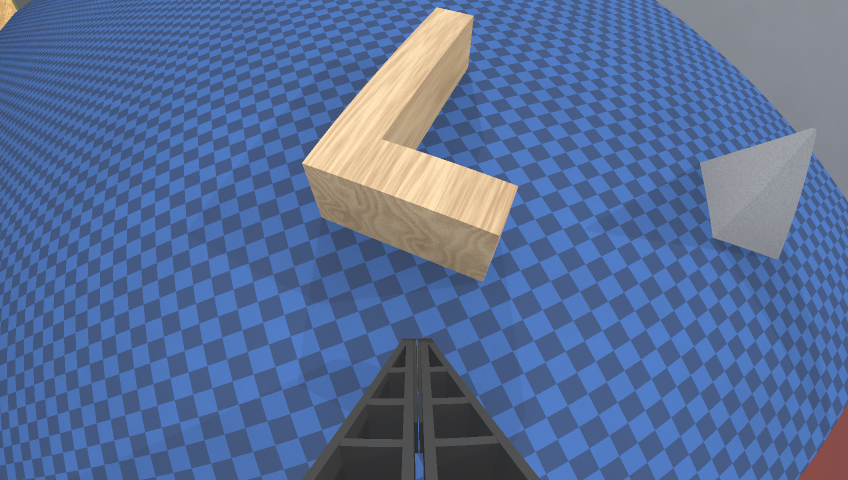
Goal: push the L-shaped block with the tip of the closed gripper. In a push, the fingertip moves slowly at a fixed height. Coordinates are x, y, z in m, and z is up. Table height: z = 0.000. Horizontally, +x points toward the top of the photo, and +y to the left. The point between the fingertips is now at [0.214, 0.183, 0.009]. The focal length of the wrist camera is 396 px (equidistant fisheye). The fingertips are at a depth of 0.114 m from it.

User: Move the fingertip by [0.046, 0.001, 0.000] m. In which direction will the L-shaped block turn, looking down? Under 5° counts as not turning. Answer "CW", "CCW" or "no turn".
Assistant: no turn
